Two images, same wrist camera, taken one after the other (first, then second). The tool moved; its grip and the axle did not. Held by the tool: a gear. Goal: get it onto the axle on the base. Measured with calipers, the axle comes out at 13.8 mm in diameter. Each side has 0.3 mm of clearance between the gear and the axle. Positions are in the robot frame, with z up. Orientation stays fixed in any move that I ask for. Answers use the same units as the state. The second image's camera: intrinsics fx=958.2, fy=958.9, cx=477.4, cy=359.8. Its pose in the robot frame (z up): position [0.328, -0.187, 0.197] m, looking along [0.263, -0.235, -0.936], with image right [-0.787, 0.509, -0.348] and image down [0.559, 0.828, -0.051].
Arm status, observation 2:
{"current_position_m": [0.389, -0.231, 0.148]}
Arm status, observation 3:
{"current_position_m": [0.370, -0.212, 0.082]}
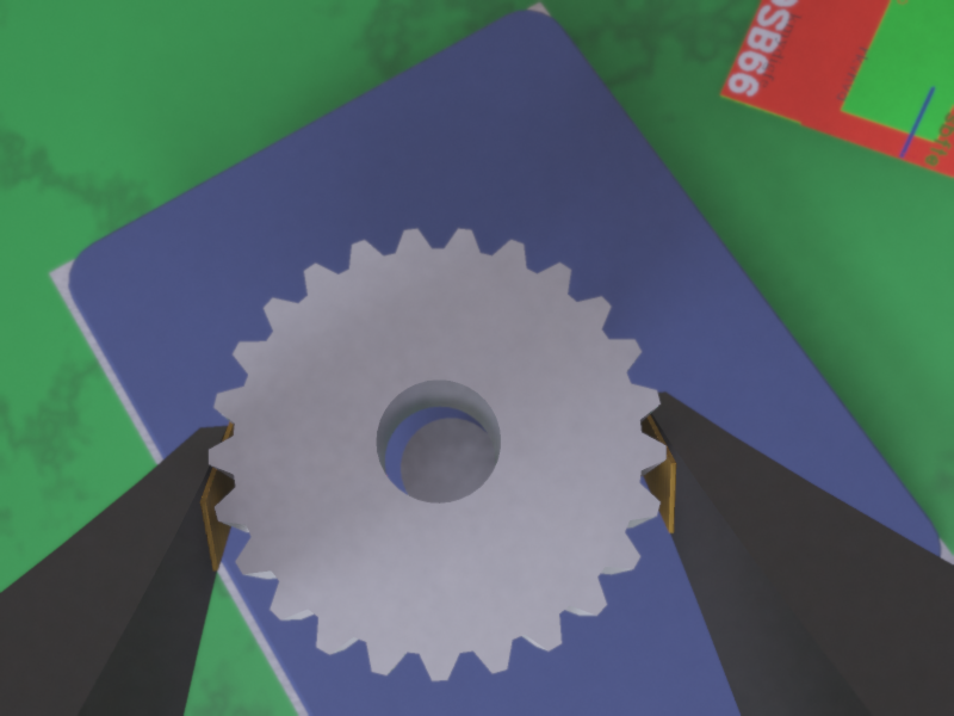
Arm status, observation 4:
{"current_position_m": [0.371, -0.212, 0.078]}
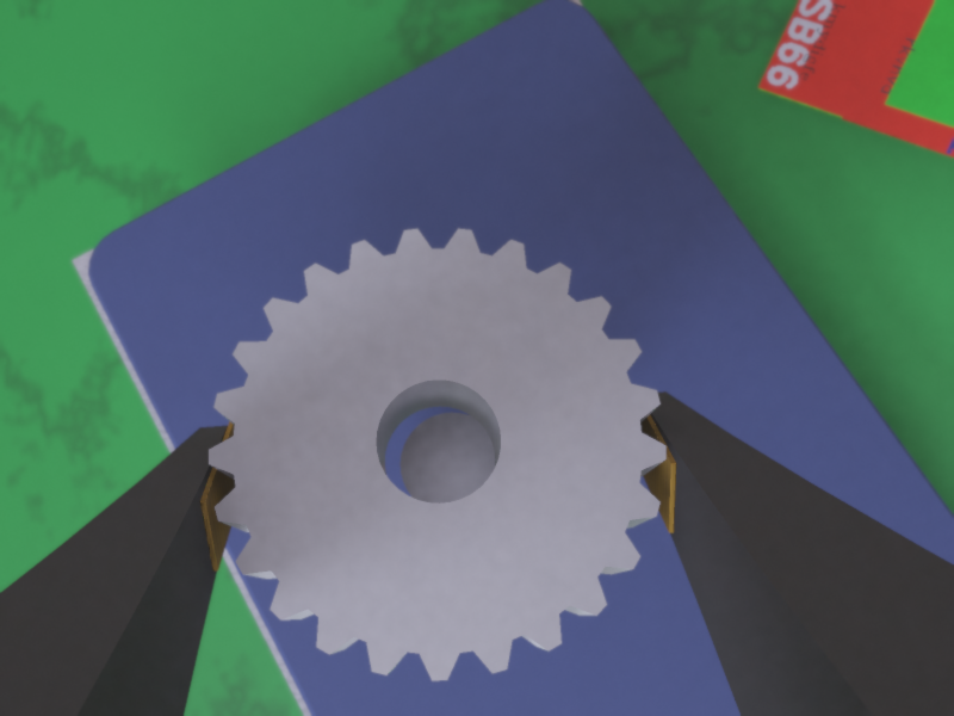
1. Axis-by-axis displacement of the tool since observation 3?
[0.001, 0.000, -0.004]
